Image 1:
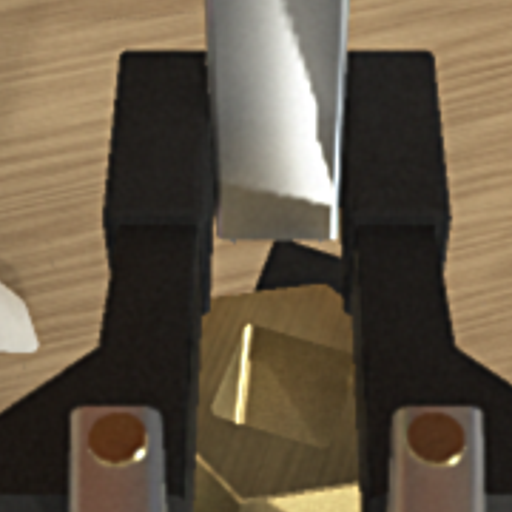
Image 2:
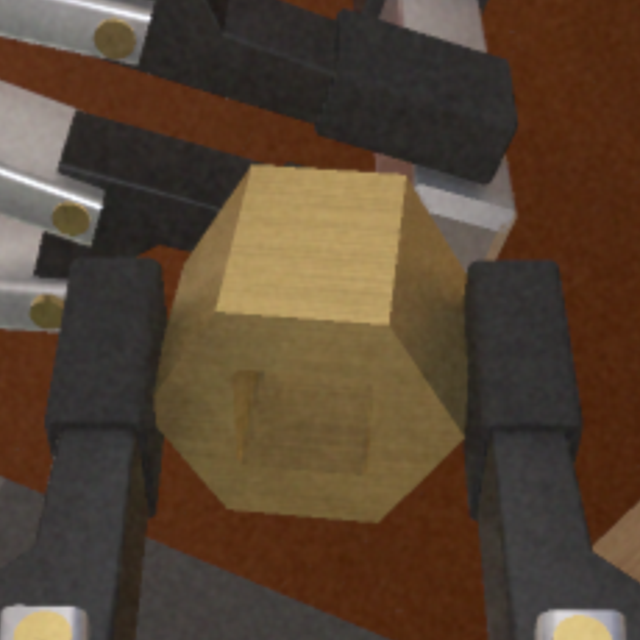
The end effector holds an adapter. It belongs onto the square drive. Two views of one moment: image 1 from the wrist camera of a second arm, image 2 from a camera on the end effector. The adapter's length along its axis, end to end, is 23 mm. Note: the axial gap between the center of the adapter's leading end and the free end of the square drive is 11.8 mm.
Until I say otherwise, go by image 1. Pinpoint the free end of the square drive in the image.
(276, 204)
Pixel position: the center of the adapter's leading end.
(286, 384)
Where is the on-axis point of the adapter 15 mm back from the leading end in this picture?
(275, 463)
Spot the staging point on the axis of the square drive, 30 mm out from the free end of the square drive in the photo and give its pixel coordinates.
(276, 357)
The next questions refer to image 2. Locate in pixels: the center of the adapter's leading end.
(327, 272)
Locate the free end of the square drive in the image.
(448, 251)
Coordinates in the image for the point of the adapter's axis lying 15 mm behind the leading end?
(311, 367)
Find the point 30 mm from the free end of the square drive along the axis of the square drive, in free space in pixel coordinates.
(468, 426)
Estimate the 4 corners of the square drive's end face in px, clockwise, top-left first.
(422, 203), (508, 227), (473, 296), (390, 274)
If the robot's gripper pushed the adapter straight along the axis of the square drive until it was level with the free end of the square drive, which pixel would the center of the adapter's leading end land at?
(327, 210)
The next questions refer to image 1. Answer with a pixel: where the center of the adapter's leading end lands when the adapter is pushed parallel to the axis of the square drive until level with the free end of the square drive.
(287, 321)
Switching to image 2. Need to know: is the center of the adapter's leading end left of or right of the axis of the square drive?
Left
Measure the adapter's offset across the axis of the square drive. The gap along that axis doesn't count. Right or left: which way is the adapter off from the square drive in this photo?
It's off to the left.
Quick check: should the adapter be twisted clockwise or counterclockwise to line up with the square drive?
clockwise
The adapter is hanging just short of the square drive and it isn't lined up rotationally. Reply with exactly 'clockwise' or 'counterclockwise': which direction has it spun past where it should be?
counterclockwise
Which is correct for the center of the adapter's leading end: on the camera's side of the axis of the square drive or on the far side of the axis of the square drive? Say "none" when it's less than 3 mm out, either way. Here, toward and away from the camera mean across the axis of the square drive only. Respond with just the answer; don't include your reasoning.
Camera's side
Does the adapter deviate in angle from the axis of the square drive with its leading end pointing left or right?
Right
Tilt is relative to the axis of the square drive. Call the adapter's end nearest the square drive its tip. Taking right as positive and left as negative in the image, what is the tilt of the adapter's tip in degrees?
6.5°
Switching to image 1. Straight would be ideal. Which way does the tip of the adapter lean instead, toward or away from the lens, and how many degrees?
Away from the lens, 5.1°
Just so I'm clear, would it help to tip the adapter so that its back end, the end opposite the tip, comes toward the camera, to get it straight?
No
